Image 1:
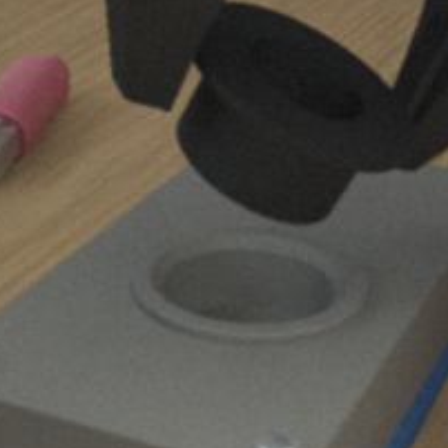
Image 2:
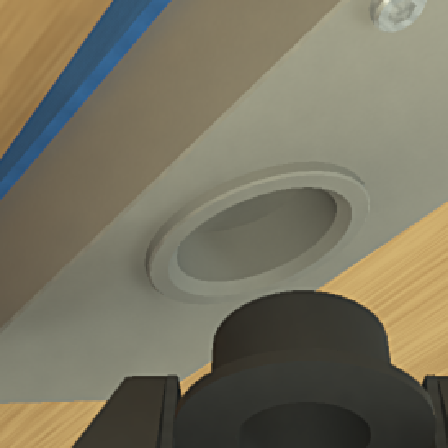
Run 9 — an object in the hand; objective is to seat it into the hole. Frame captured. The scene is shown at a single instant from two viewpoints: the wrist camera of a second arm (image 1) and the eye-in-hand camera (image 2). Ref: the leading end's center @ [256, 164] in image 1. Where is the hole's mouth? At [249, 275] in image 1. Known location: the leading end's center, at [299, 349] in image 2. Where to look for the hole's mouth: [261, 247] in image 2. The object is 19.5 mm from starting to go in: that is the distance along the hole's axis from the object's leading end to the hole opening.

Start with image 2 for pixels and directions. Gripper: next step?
Tilt the object's tail end 14.7° to the right and 21.9° further from the camera, pivoting on its leading end. Then slide it straight in.
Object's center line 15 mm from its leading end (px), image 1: [302, 86]
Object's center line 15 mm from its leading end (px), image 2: [303, 430]
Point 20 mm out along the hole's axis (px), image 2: [302, 351]
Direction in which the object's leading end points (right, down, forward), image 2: [0.00, -0.77, 0.64]
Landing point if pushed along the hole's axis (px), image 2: [260, 248]
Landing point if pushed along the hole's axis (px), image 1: [250, 275]
